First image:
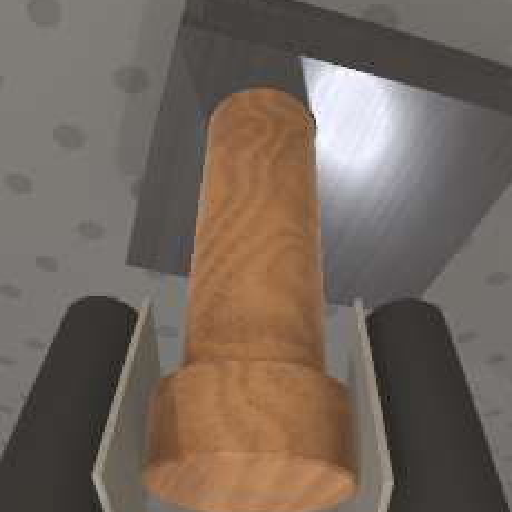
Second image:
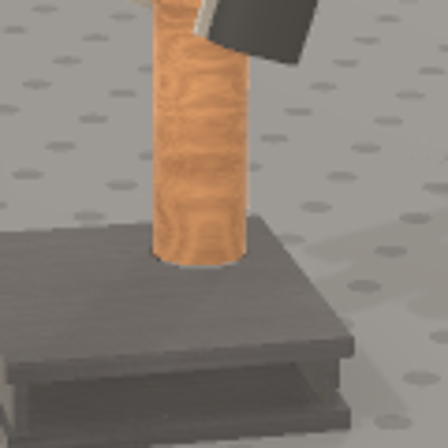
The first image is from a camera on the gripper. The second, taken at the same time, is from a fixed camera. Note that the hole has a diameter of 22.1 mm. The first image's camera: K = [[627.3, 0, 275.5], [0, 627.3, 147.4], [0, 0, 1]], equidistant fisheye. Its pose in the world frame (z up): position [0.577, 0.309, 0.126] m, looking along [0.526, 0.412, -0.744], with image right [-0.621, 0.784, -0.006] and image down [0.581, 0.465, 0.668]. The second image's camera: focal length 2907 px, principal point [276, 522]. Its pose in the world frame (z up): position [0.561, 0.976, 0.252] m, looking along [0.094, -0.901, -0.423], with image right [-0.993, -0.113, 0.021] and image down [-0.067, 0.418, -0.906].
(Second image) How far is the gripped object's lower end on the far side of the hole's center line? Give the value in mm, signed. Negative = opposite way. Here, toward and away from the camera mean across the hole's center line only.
0.3
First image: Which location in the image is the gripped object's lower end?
[261, 130]
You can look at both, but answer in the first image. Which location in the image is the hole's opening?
[262, 130]
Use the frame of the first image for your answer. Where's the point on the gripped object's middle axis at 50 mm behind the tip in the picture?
[254, 348]
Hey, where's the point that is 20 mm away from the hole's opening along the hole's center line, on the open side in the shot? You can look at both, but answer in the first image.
[260, 202]
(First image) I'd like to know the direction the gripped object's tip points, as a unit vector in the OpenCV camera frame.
[0.01, -0.67, 0.74]
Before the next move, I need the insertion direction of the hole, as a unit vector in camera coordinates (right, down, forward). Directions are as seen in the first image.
[0.01, -0.67, 0.74]
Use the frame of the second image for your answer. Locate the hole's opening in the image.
[199, 251]
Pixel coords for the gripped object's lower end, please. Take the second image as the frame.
[199, 249]
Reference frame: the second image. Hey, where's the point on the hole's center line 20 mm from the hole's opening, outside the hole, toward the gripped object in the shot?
[200, 166]
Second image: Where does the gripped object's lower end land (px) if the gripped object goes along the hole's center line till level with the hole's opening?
[199, 250]
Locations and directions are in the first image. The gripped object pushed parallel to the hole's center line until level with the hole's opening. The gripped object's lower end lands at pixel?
[261, 129]
